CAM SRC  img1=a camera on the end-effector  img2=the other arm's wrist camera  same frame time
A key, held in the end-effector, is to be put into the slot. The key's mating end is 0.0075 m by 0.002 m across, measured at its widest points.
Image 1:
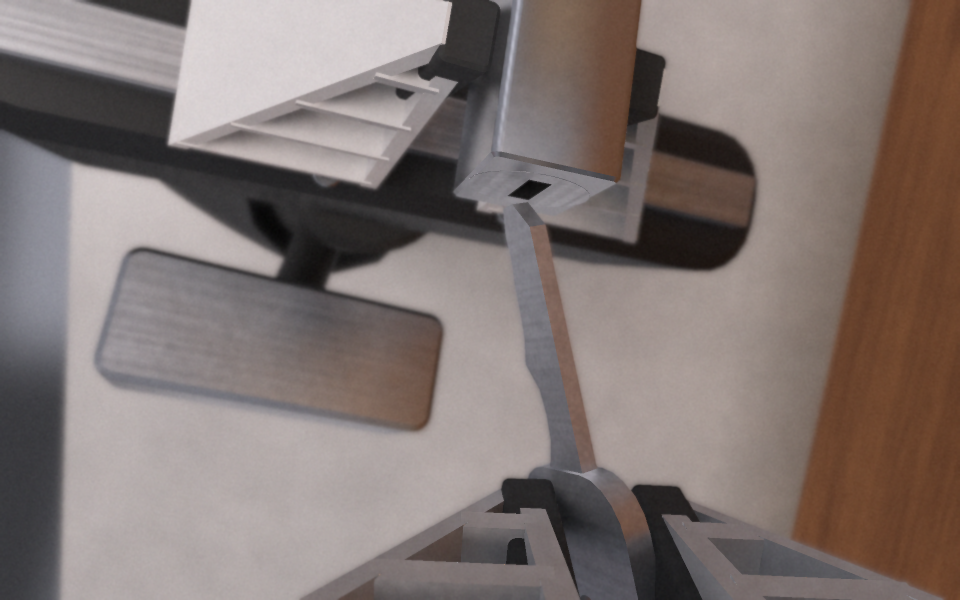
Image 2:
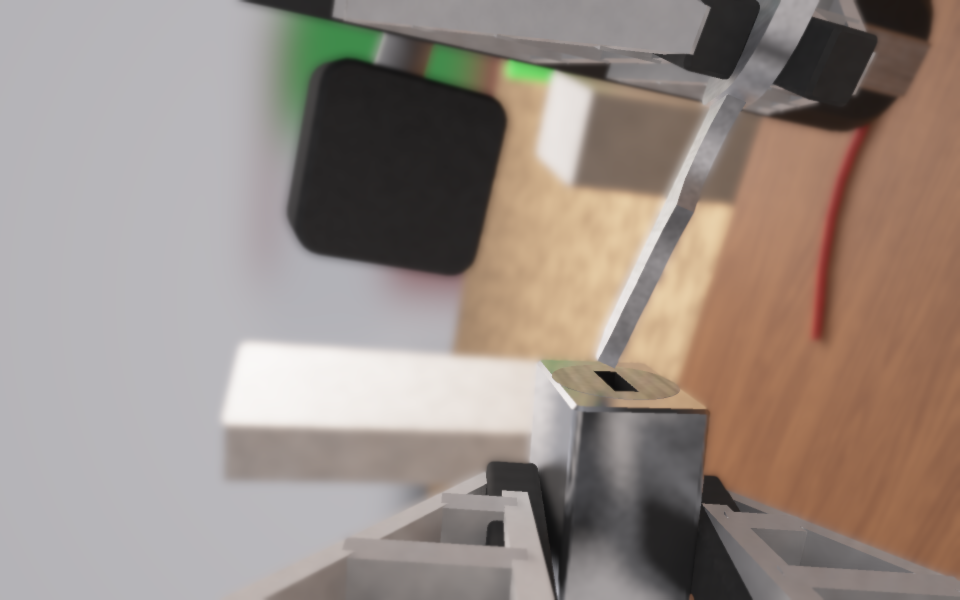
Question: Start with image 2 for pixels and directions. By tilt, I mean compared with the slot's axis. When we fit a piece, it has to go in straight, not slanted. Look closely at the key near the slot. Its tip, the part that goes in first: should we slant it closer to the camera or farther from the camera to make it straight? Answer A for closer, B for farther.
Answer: B
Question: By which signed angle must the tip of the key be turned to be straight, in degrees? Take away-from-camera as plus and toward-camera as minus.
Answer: +6.2°
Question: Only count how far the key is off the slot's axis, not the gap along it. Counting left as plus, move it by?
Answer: -1.2 mm
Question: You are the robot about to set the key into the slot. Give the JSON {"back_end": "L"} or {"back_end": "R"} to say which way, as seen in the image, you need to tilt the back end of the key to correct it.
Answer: {"back_end": "L"}
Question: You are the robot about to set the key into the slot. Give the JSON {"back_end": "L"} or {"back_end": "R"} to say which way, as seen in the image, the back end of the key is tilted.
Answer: {"back_end": "R"}
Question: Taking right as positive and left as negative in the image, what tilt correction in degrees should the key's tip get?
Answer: 19.9°
